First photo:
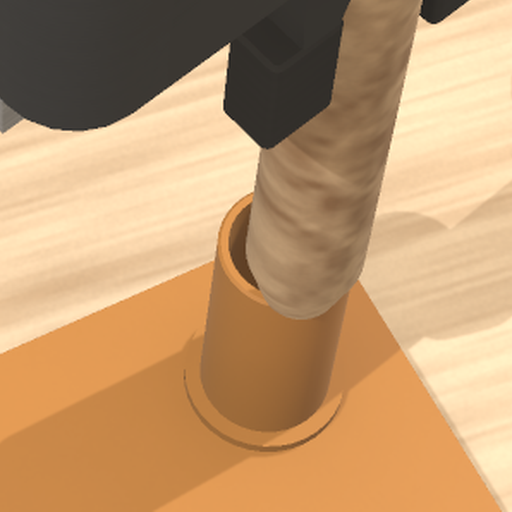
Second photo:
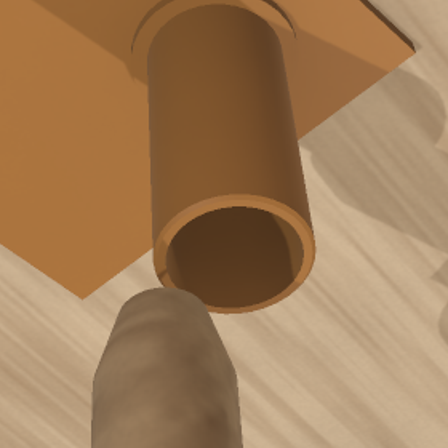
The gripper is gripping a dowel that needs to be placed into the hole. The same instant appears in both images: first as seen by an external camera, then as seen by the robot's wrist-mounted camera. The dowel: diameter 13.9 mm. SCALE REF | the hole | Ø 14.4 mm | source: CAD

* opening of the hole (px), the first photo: (287, 245)
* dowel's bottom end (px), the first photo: (299, 284)
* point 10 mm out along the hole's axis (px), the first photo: (294, 205)
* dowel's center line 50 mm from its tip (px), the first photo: (339, 66)
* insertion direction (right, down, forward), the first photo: [-0.01, 0.58, 0.82]
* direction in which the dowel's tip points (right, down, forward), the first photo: [0.00, 0.57, 0.82]
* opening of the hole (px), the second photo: (234, 258)
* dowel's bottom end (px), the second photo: (163, 320)
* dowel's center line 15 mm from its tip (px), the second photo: (166, 441)
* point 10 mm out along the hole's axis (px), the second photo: (242, 331)
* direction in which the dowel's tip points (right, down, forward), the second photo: [-0.06, -0.54, 0.84]
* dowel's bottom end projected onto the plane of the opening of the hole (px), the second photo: (161, 281)
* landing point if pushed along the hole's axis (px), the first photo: (295, 305)
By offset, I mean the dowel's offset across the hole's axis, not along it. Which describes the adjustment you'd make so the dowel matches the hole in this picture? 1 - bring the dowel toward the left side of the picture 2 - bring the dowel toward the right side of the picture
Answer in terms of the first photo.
1
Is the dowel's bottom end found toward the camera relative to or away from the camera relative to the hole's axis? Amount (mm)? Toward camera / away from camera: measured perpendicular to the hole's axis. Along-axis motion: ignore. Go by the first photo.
toward, 7.8 mm
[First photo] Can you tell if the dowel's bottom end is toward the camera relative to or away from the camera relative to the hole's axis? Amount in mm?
toward, 7.8 mm
